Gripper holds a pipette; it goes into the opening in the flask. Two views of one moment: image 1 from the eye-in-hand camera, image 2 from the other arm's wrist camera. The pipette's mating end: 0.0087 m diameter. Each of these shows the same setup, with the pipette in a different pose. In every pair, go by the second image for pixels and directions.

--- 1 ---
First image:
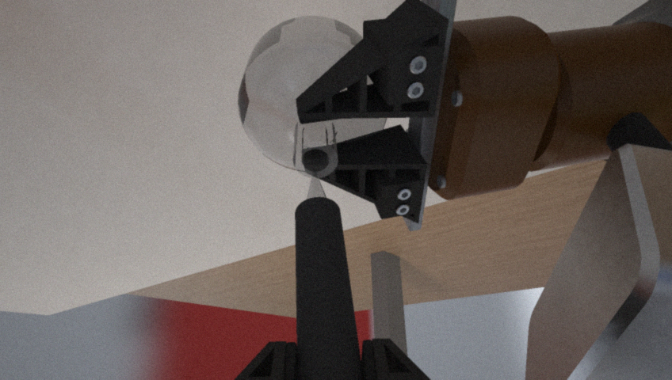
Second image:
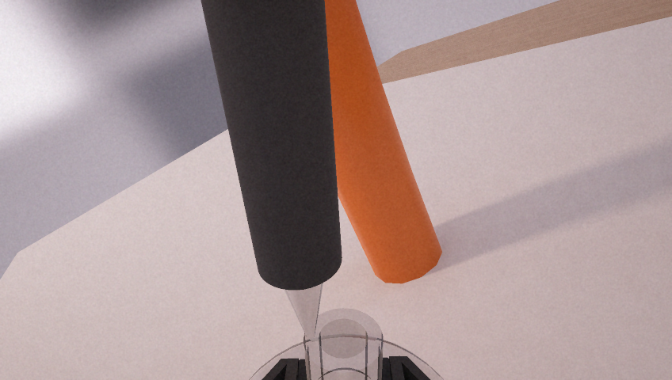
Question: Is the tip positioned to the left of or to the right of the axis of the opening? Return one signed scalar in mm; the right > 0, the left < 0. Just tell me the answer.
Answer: -6.2
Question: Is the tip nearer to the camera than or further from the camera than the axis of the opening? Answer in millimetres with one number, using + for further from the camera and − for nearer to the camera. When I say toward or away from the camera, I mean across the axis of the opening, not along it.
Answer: +1.0
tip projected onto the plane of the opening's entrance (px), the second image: (310, 335)

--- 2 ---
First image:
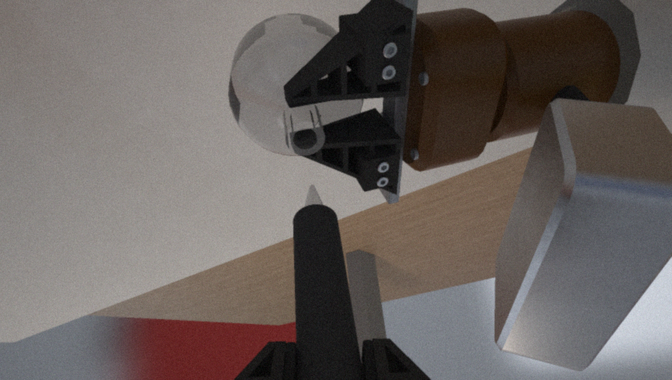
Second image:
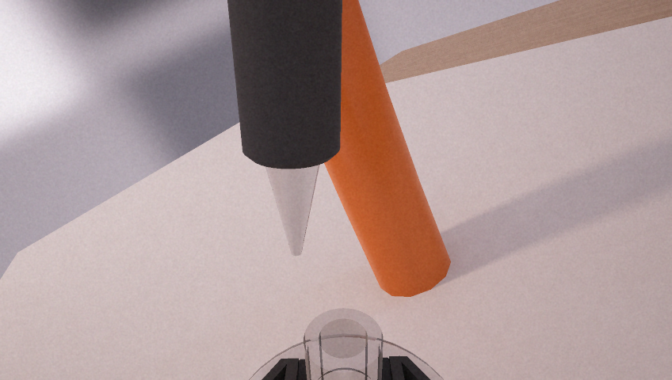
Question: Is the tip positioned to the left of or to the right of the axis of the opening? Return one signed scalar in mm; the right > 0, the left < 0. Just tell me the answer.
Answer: -7.4
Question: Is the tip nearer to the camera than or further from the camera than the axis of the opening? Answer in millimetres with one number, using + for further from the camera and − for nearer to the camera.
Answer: +0.7
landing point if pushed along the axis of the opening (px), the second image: (304, 337)

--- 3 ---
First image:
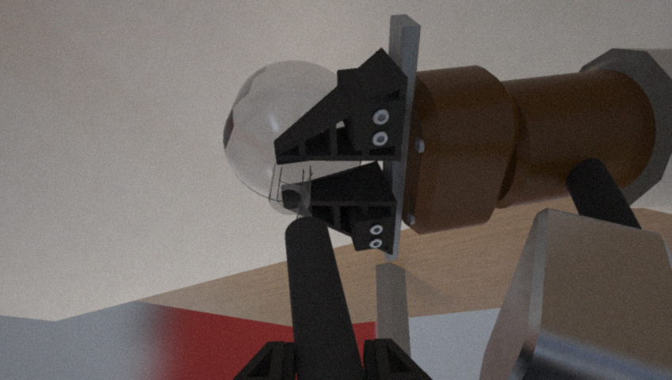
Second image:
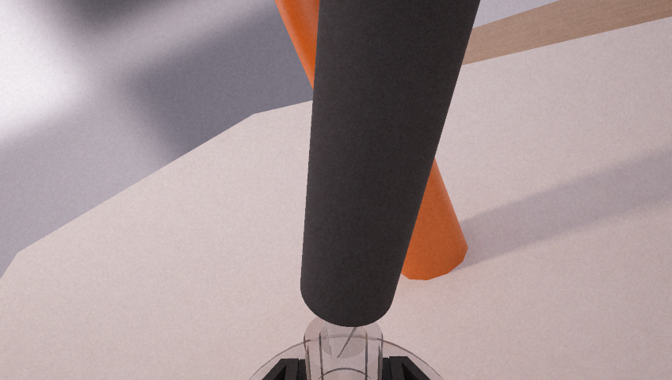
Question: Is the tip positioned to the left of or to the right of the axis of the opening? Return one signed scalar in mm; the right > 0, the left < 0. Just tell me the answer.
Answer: -1.6
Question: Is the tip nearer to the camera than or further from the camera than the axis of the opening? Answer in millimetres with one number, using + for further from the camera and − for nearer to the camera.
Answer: -4.2
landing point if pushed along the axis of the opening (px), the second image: (335, 356)

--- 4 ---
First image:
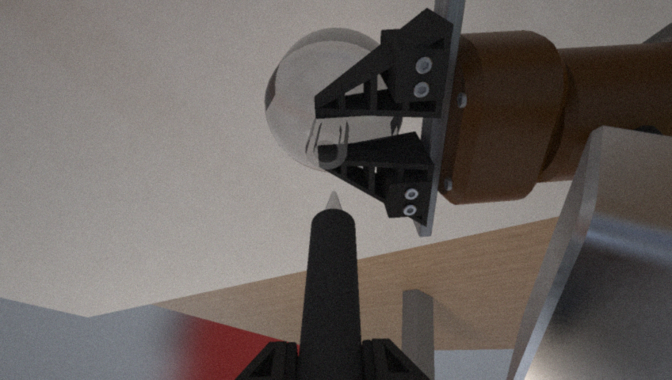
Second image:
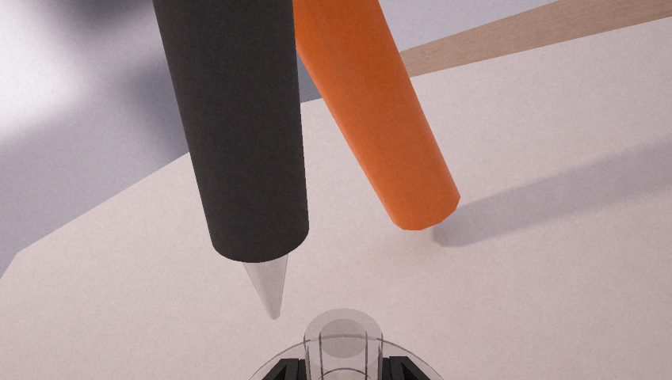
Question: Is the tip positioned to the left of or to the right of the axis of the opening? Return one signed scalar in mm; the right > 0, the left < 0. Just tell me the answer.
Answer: -11.9
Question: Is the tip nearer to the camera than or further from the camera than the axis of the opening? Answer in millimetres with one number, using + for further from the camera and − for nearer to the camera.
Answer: -1.8
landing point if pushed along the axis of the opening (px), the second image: (279, 352)

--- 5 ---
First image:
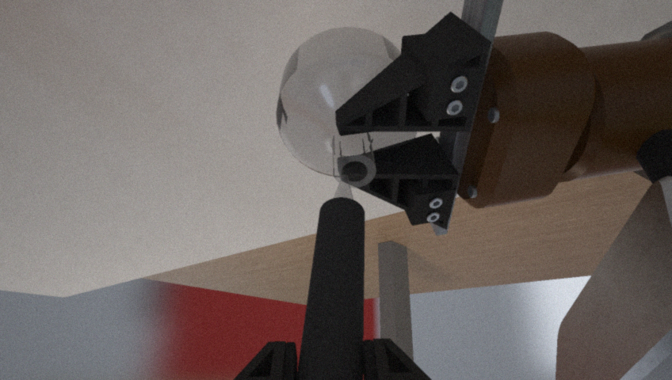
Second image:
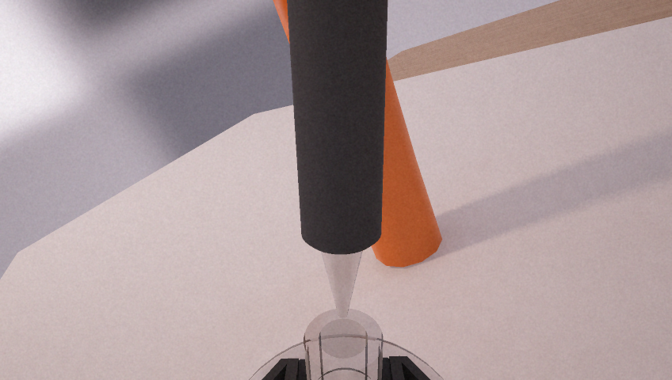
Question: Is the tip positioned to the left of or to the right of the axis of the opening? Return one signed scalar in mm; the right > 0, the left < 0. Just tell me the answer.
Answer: 0.0
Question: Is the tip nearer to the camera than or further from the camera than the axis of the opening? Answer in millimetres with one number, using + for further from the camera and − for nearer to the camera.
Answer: +3.4
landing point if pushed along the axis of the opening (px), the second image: (342, 323)

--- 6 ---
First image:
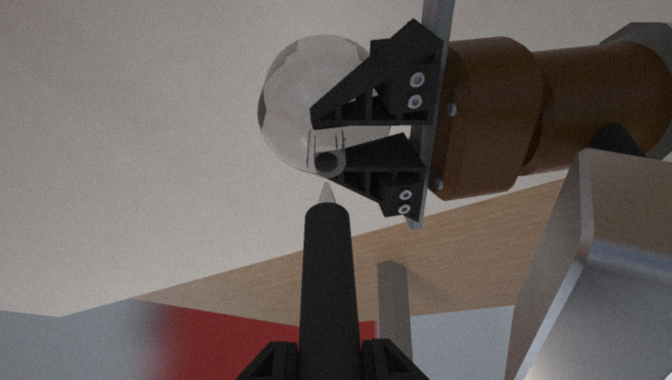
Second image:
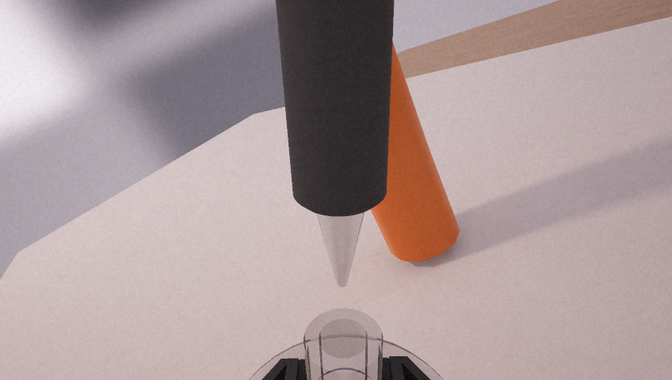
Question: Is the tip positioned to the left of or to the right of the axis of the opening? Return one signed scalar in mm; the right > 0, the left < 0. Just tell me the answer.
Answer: 0.0
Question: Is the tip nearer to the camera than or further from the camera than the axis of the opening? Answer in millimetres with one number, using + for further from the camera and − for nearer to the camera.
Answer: 0.0
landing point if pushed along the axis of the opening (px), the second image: (343, 337)
